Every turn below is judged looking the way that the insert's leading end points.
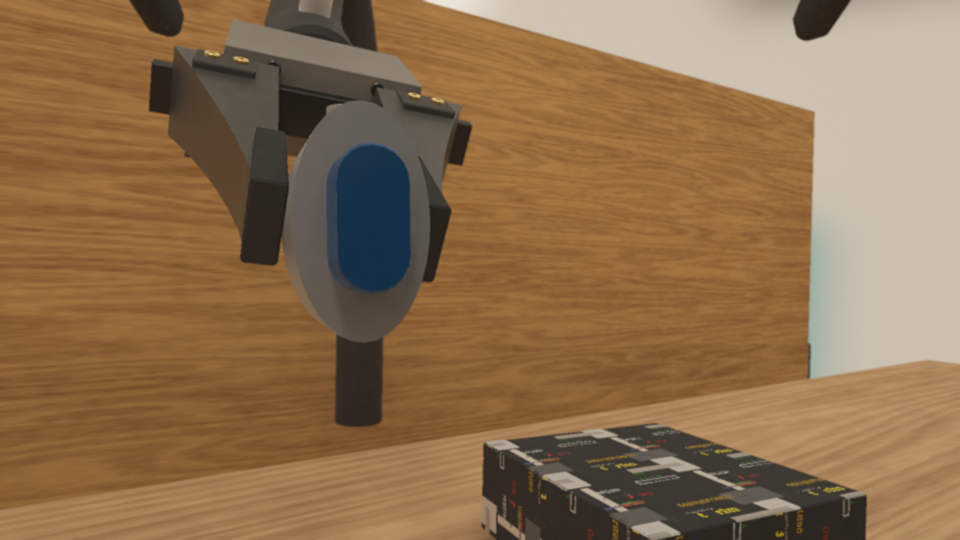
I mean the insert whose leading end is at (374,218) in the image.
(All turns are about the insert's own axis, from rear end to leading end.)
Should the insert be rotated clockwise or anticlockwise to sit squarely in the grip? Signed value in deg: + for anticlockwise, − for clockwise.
7.1
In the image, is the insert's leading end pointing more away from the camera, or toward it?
toward
